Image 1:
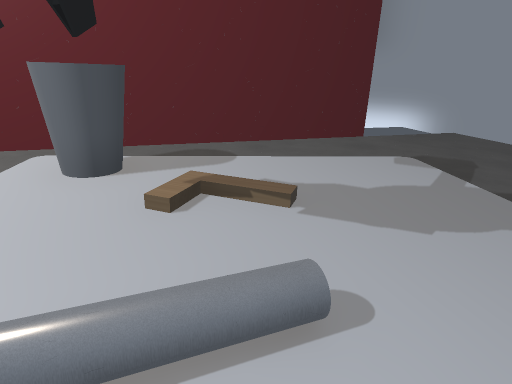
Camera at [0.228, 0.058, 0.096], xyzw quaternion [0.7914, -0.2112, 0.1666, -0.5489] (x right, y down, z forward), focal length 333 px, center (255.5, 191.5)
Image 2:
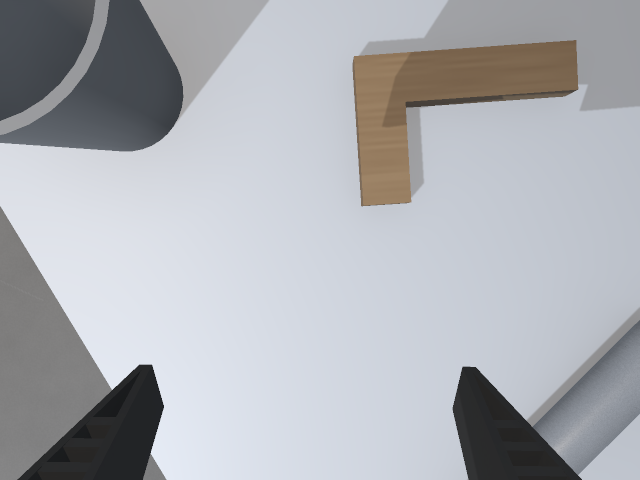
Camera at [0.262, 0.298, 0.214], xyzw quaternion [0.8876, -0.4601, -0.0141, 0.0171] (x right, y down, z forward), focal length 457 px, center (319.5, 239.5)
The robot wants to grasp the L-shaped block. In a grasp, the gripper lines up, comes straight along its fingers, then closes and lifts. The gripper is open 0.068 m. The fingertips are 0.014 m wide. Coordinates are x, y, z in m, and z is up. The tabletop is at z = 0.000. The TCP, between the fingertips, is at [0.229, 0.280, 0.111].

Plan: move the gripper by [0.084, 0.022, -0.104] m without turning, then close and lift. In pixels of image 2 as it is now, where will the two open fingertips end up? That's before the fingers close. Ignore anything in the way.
[308, 123] and [460, 123]

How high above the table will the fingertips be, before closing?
0.007 m

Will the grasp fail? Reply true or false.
false
